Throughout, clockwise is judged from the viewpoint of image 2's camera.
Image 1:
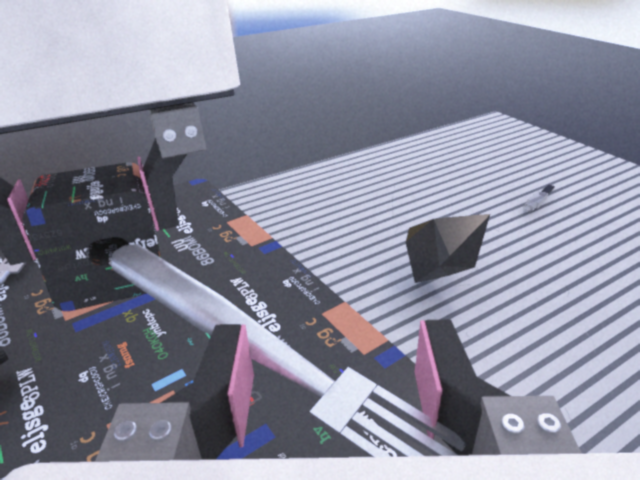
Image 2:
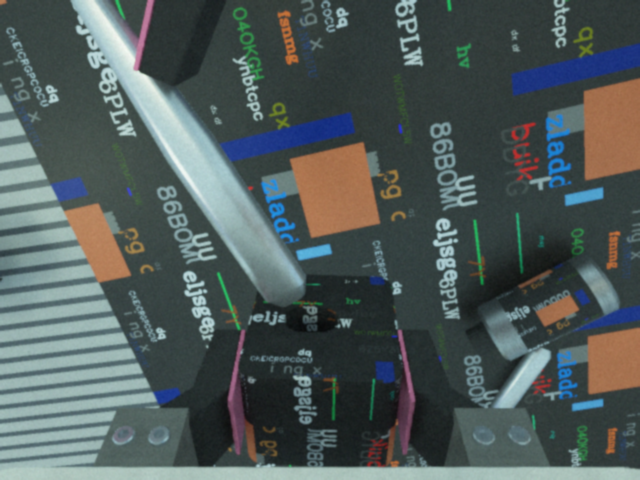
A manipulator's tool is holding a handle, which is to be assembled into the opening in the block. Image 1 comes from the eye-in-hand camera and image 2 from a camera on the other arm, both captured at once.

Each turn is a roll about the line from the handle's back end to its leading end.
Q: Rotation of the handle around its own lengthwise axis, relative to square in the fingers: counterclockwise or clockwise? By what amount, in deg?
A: Clockwise, 4 degrees
